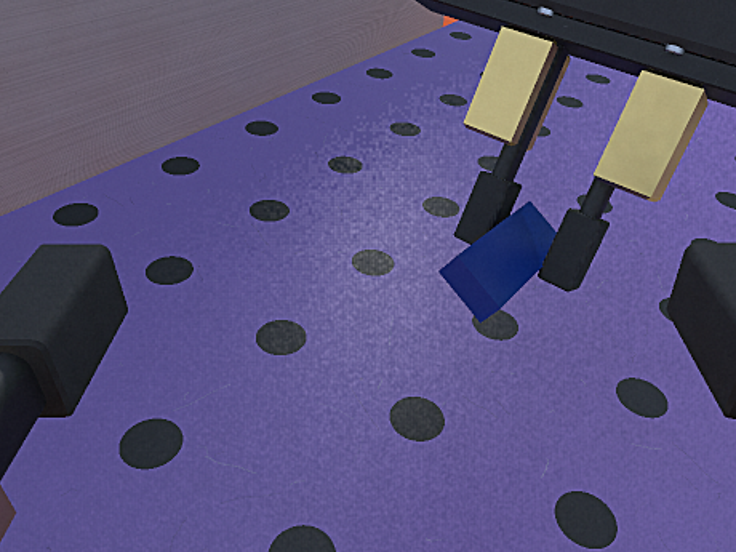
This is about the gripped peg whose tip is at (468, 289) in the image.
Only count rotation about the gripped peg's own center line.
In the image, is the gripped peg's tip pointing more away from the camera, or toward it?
toward

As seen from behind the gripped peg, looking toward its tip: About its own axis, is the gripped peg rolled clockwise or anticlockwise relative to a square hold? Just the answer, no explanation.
anticlockwise

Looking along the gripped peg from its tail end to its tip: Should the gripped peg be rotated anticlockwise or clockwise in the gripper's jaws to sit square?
clockwise

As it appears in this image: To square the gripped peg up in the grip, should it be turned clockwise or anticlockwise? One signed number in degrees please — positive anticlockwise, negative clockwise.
29.7

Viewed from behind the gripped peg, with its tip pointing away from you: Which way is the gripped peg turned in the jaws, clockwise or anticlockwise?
anticlockwise
